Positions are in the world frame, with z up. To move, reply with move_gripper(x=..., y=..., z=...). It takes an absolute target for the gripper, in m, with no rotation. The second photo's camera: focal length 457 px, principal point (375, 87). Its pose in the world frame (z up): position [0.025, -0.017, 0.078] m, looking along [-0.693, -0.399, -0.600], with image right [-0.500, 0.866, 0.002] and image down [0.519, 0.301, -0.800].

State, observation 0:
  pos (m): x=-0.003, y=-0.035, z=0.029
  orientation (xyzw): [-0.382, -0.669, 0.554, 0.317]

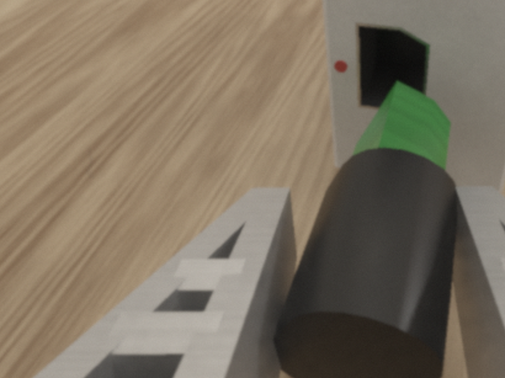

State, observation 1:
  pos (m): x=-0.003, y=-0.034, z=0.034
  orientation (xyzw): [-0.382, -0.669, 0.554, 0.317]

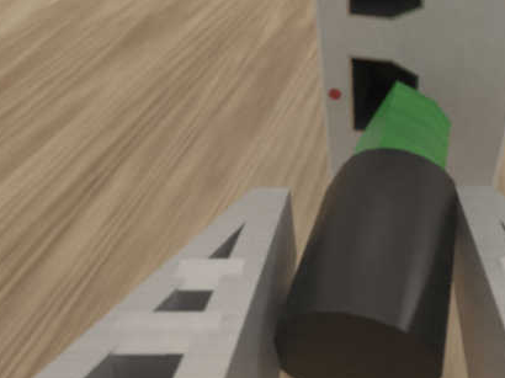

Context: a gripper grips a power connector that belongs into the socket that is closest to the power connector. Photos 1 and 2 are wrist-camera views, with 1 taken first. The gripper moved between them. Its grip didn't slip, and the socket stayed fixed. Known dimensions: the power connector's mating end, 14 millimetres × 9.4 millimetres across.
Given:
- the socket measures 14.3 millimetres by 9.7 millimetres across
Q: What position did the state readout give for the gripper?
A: x=-0.003, y=-0.034, z=0.034
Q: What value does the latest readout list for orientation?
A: [-0.382, -0.669, 0.554, 0.317]
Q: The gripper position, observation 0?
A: x=-0.003, y=-0.035, z=0.029
